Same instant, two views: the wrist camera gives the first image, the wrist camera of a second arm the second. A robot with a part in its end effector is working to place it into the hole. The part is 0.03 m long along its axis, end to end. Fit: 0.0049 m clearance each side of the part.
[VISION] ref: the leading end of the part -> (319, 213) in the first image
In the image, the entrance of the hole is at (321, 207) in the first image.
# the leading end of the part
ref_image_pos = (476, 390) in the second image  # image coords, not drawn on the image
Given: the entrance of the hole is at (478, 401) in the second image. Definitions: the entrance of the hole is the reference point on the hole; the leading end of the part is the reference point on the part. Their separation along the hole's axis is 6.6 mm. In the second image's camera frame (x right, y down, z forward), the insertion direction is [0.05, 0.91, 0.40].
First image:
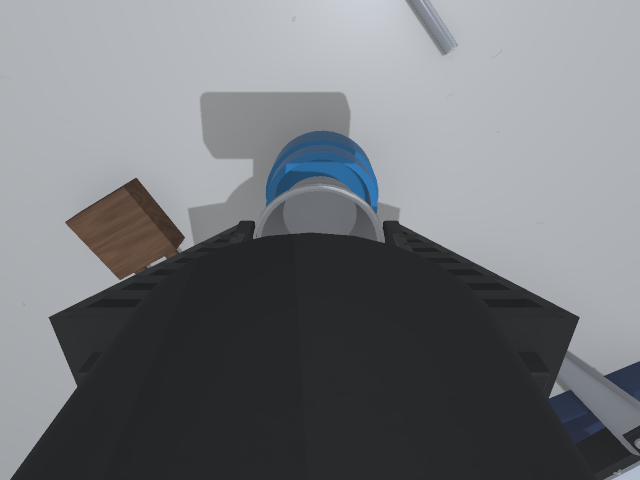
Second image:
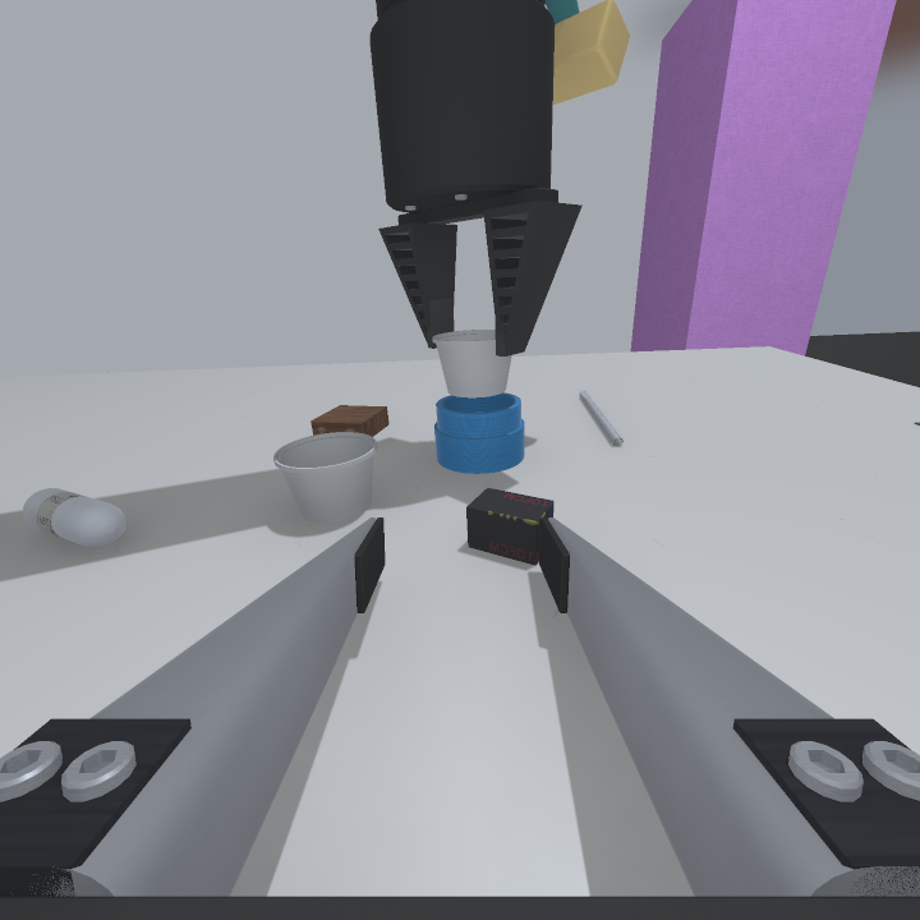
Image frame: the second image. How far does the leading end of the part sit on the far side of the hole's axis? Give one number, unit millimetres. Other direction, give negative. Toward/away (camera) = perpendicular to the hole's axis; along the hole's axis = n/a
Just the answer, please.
+1
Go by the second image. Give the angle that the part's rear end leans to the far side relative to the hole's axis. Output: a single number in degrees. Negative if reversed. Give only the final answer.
0
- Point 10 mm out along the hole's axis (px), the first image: (321, 216)
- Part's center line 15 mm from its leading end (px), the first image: (319, 229)
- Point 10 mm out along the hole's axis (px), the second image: (477, 384)
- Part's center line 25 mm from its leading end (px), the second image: (475, 344)
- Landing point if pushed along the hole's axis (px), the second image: (477, 401)
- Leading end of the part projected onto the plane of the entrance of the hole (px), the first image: (320, 207)
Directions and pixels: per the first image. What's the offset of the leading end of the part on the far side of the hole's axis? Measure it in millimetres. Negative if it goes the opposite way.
0
